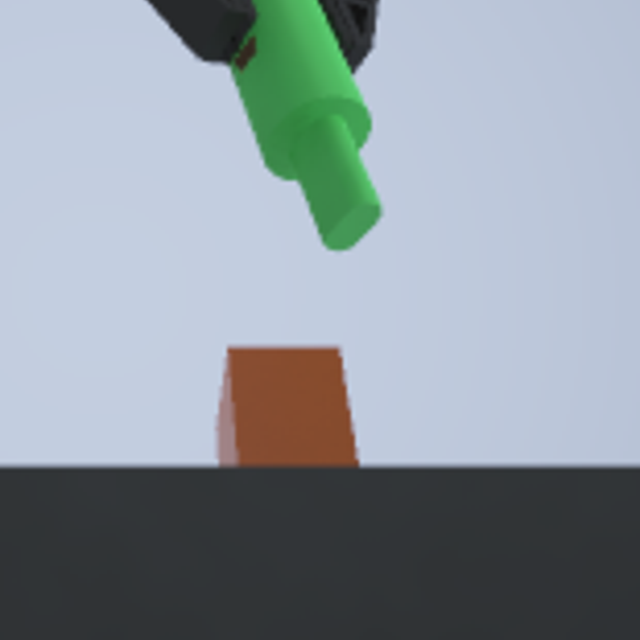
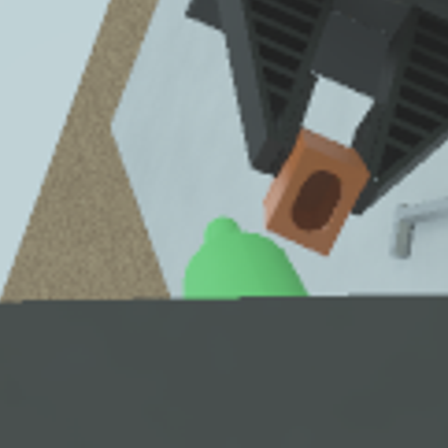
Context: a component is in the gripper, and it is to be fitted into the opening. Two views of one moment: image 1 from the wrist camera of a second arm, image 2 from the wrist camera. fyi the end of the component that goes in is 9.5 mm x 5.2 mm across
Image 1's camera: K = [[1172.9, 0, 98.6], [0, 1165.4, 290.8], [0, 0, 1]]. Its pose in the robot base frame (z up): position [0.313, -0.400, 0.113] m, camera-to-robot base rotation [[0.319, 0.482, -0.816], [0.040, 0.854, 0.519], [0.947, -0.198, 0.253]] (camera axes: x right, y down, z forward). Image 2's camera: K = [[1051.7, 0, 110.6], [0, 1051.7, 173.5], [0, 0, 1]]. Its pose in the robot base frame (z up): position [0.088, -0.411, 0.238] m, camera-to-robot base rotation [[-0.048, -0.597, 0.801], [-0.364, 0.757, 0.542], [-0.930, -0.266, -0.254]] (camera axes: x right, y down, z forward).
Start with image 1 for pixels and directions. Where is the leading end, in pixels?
(353, 228)
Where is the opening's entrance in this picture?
(274, 390)
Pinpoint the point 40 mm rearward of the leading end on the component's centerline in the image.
(271, 31)
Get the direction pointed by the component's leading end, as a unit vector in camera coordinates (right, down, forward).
[0.17, 0.76, -0.62]
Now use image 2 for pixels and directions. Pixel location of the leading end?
(222, 248)
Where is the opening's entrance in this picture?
(316, 202)
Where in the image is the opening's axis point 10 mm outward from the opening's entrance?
(320, 216)
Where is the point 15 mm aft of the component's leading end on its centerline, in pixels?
(237, 287)
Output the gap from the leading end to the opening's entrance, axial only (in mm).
29.2 mm
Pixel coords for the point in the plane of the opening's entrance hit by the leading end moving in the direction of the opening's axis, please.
(226, 202)
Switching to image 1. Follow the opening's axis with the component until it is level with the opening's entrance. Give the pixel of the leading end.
(389, 422)
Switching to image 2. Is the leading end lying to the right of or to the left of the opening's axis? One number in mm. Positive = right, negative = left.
-14.8
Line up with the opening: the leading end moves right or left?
Right
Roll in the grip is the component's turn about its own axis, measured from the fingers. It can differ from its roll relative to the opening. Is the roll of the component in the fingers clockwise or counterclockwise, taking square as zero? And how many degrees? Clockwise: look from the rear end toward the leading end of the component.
Counterclockwise, 3 degrees
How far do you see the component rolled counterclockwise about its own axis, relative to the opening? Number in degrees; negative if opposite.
27
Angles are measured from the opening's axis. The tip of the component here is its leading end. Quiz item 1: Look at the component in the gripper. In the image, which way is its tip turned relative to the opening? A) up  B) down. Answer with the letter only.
A
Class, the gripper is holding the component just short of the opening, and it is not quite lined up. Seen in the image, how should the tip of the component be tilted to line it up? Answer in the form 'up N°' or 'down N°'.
down 4°
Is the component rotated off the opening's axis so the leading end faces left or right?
Left
